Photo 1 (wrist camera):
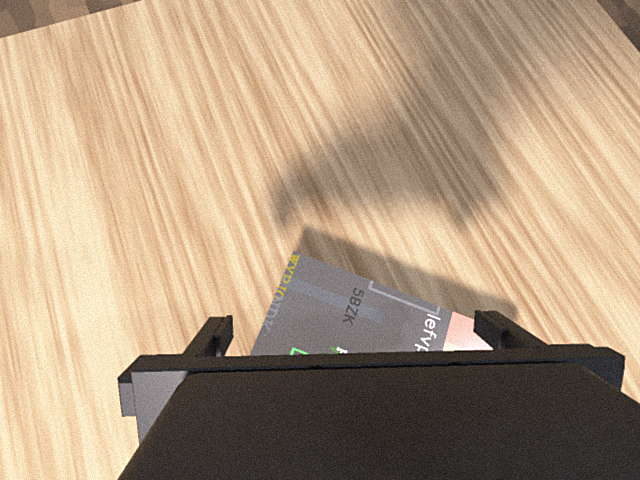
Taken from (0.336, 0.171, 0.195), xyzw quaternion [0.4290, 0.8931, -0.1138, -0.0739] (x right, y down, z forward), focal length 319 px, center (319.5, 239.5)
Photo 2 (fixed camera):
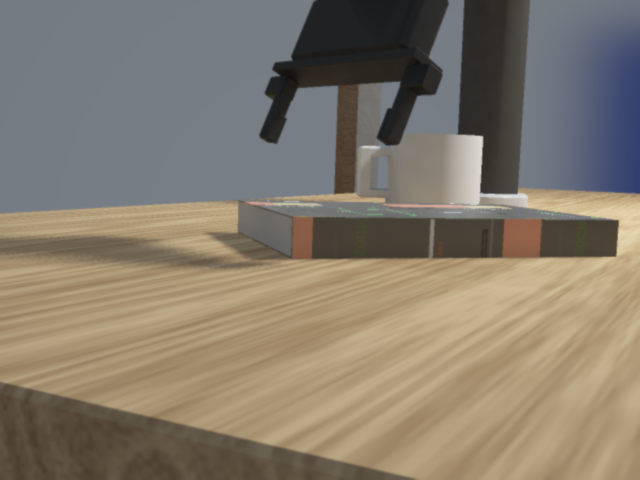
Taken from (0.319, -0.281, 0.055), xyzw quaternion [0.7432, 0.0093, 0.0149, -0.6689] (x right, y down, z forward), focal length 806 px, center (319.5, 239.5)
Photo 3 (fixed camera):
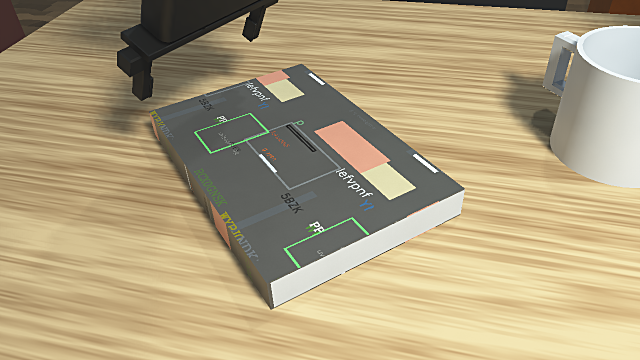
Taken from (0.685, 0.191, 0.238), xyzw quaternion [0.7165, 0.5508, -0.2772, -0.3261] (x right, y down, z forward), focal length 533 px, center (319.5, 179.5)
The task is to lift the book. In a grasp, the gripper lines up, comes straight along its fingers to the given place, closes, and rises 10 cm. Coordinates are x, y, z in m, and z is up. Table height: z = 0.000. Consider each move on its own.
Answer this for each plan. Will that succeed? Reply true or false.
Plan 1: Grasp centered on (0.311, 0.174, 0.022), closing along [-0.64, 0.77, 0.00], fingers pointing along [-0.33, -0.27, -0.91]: false
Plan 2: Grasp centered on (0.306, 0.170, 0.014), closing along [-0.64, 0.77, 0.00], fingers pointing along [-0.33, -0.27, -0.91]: false
